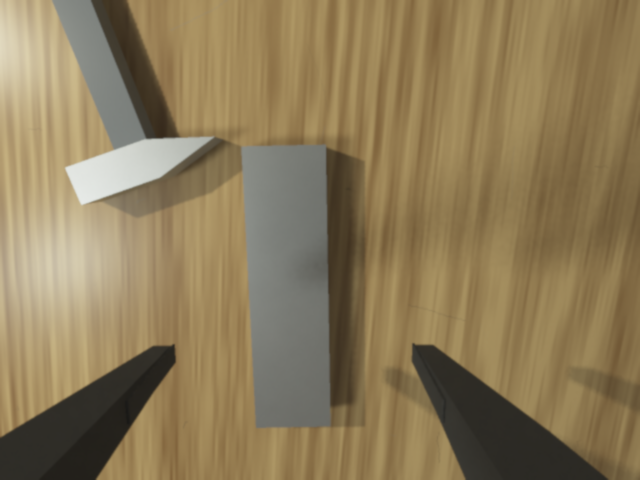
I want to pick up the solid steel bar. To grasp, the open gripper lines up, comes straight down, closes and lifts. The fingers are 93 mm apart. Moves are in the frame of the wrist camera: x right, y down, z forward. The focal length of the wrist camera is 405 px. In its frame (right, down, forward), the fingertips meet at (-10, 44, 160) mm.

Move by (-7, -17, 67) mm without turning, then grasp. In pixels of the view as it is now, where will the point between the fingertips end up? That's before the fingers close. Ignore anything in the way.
(288, 289)

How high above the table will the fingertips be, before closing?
14 mm

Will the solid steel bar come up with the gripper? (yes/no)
yes
